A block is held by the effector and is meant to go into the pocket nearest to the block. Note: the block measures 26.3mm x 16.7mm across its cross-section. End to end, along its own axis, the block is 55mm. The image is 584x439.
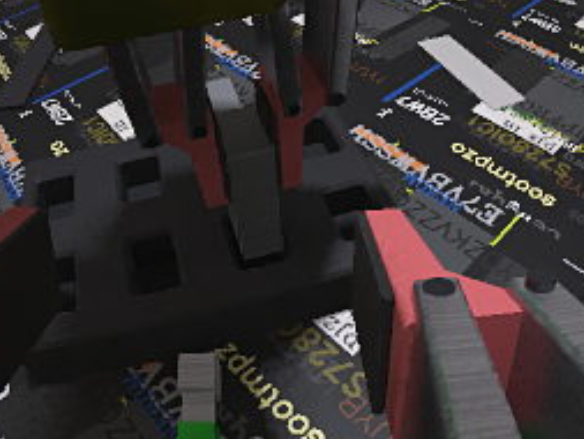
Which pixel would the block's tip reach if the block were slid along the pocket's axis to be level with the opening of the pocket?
(255, 233)
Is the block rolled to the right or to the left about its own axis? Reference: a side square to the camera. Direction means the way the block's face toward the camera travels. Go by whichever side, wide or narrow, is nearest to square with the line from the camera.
right
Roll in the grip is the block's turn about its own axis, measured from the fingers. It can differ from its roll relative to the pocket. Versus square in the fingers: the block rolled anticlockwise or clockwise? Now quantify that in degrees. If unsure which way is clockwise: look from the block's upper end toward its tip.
0 deg
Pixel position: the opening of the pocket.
(255, 235)
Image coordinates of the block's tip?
(255, 232)
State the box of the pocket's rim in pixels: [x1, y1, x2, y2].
[224, 205, 289, 268]
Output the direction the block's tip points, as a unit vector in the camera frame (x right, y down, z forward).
[0.04, 0.79, 0.62]
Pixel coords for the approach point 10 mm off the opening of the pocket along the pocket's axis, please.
(253, 219)
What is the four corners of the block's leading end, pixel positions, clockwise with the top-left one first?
(230, 216), (265, 207), (282, 250), (245, 259)
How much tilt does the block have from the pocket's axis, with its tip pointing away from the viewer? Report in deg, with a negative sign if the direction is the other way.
0
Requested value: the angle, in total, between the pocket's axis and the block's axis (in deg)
0 deg
